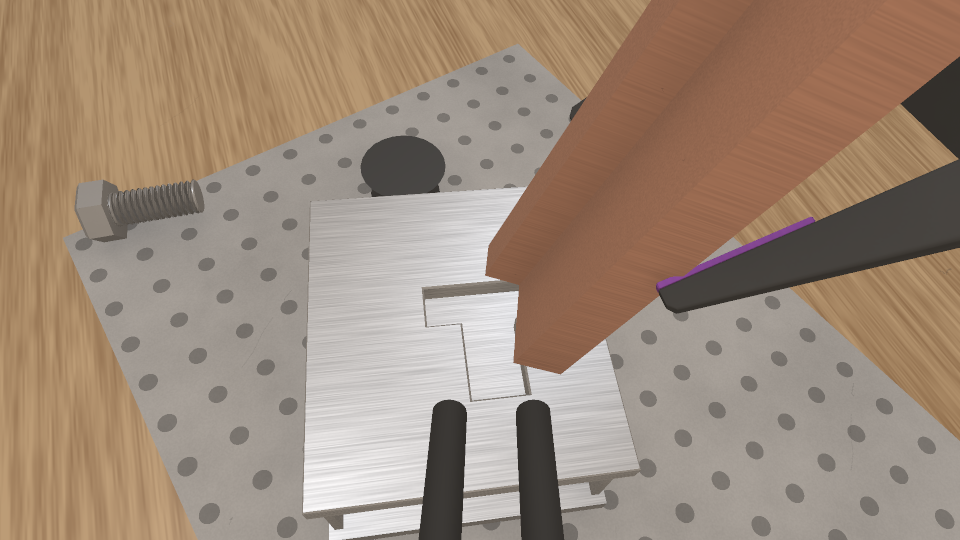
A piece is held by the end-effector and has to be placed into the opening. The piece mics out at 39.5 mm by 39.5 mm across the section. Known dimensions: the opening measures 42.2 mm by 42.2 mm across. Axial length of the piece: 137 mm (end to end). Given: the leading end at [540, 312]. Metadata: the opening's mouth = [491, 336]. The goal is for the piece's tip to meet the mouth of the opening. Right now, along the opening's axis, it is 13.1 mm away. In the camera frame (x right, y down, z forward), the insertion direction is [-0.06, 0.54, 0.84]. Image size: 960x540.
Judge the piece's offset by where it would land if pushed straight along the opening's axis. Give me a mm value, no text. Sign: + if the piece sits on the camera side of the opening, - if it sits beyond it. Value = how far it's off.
-5.7
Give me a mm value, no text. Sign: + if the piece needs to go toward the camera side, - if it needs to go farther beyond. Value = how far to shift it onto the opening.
5.7
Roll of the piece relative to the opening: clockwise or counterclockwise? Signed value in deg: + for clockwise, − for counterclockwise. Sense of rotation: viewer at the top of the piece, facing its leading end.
13
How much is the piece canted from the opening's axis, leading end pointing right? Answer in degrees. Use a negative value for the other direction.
-17
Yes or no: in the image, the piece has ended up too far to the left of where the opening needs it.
No
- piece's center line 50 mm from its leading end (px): [620, 227]
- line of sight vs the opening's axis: 27°
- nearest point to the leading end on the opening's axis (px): [494, 318]
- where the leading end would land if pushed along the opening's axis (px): [535, 330]
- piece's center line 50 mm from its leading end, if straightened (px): [565, 217]
